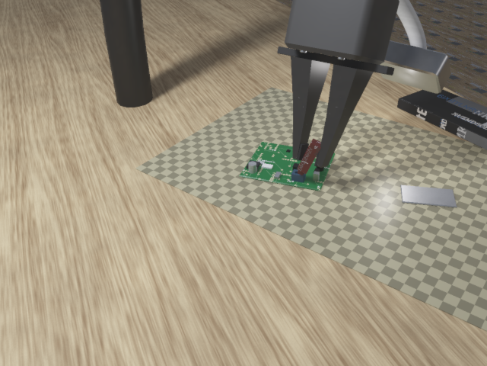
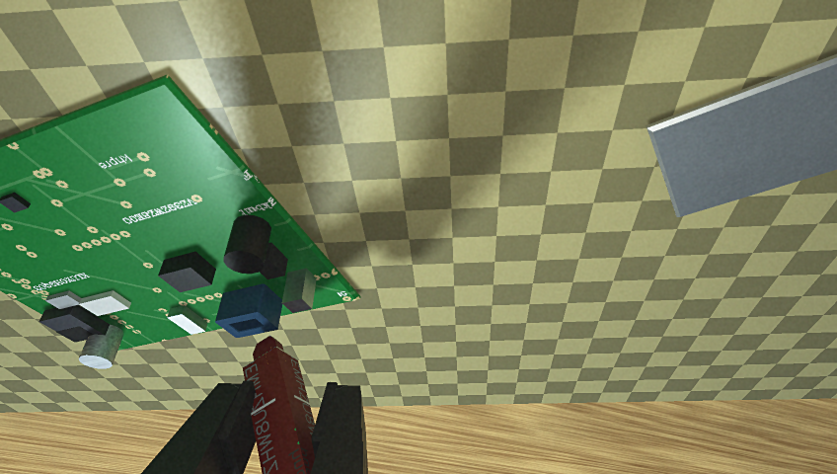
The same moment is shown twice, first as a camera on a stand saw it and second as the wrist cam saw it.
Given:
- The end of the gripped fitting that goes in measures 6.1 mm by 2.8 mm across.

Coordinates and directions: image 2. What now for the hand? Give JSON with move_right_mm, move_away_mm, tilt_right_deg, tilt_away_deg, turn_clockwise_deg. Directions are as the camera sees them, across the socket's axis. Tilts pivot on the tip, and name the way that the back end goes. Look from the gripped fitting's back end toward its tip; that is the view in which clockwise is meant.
{"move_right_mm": -4.7, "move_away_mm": -2.1, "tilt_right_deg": -19, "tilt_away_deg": 12, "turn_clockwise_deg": 3}
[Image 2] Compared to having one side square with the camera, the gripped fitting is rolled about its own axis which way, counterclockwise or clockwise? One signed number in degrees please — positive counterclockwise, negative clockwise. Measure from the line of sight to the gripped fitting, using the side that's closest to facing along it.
29
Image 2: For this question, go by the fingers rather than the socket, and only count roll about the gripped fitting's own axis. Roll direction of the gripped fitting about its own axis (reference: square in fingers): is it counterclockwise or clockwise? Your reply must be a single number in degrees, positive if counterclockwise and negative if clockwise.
22
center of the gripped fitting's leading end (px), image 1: (299, 174)
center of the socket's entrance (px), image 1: (298, 172)
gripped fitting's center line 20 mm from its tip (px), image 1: (308, 158)
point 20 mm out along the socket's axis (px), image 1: (299, 153)
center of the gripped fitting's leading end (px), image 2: (265, 340)
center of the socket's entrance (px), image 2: (246, 325)
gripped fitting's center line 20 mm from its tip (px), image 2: (283, 419)
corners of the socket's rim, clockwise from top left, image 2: (229, 324), (255, 319), (264, 326), (238, 331)
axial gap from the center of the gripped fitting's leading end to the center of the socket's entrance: 1.9 mm
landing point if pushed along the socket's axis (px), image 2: (267, 333)
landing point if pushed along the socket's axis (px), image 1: (299, 175)
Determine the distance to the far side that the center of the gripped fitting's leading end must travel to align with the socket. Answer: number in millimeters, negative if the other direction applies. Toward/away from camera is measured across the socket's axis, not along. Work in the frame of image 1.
5.1
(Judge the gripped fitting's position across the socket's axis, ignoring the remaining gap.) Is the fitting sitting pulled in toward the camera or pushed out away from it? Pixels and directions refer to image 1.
Pulled in toward the camera, 5.1 mm.
